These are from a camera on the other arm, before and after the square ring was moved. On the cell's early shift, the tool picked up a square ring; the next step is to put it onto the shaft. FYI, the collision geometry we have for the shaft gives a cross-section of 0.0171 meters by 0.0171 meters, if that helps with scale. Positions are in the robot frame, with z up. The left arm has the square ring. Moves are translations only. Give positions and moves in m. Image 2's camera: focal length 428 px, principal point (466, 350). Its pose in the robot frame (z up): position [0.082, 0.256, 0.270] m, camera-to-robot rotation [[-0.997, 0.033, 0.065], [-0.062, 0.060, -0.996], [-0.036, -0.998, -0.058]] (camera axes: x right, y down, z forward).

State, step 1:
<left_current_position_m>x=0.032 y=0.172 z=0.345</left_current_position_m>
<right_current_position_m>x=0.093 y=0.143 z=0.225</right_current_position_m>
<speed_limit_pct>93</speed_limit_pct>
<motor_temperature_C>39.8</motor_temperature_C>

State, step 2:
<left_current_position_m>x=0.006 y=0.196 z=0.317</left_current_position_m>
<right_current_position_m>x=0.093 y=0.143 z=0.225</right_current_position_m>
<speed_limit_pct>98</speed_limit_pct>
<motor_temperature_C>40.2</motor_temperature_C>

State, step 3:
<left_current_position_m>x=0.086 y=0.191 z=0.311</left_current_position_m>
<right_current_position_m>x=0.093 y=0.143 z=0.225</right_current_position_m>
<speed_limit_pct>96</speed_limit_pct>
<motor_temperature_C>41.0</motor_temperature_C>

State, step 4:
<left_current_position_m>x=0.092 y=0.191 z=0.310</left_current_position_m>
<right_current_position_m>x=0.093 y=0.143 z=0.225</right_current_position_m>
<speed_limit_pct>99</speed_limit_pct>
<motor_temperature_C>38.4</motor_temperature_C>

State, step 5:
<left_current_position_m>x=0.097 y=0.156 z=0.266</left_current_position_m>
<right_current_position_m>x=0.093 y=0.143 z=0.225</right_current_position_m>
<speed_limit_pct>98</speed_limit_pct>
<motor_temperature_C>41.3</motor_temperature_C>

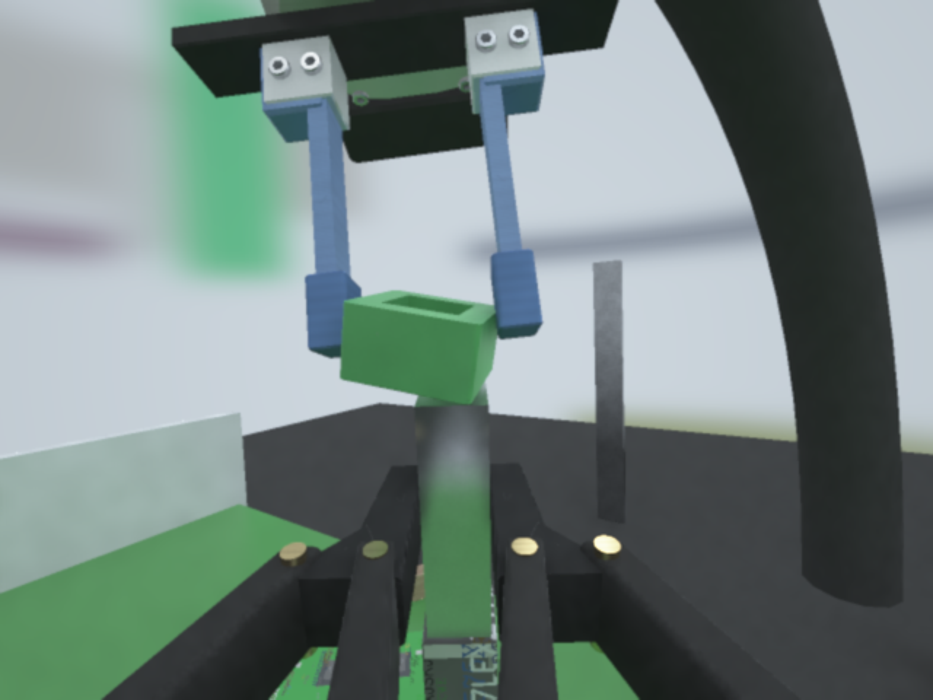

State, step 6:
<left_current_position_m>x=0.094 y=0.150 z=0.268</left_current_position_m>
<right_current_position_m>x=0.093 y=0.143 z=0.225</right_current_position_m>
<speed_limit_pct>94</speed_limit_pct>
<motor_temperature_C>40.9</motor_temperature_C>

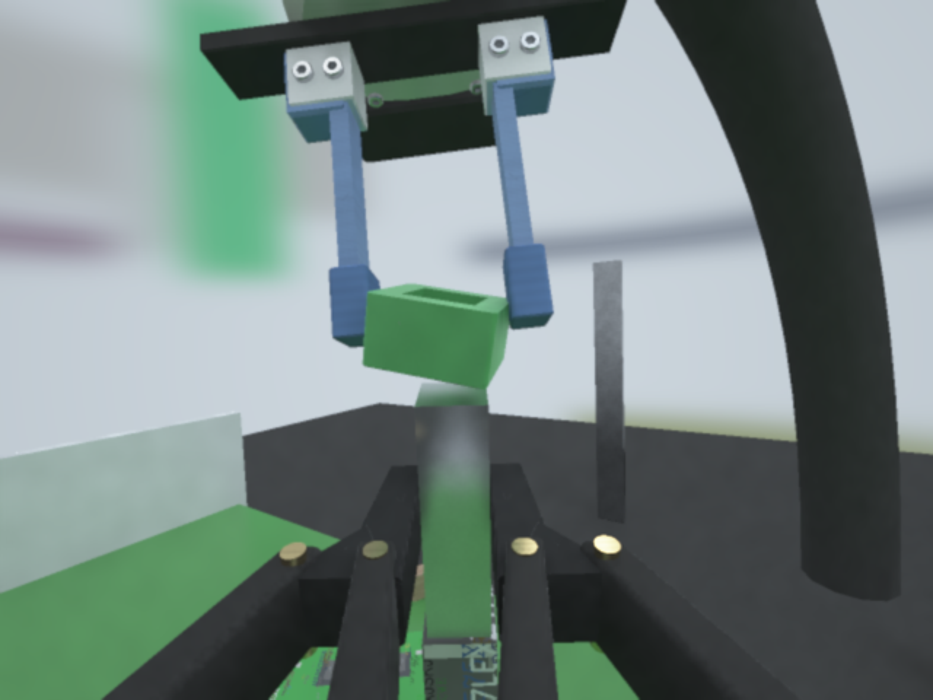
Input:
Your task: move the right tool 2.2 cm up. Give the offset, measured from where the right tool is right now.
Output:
x=0.000 y=0.000 z=0.022

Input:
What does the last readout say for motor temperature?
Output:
40.9 C
